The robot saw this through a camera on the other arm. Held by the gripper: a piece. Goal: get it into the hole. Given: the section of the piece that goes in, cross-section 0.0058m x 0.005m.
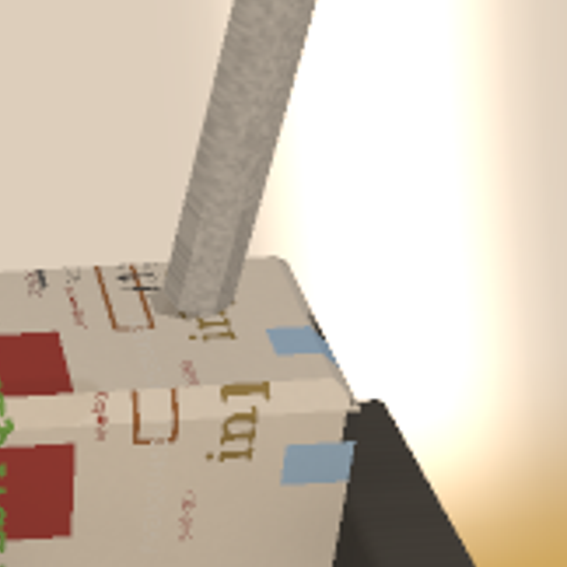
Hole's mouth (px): [182, 301]
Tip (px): [196, 301]
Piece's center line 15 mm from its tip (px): [240, 133]
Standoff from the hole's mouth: 9 mm
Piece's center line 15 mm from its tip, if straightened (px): [213, 131]
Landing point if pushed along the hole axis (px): [187, 390]

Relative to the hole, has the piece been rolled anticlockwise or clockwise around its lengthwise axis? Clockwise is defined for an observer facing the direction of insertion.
Anticlockwise

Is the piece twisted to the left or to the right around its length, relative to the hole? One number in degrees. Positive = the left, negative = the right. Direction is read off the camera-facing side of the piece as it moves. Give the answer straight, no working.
-15

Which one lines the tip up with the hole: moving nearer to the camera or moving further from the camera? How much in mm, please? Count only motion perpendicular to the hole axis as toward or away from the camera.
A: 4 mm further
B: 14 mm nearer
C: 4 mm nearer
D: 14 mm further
D

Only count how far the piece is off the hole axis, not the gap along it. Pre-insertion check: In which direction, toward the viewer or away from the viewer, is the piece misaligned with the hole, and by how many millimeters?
Toward the viewer, 14 mm

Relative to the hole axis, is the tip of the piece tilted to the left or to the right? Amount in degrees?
8 degrees left

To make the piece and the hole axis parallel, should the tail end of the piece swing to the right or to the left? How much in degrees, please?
8 degrees left
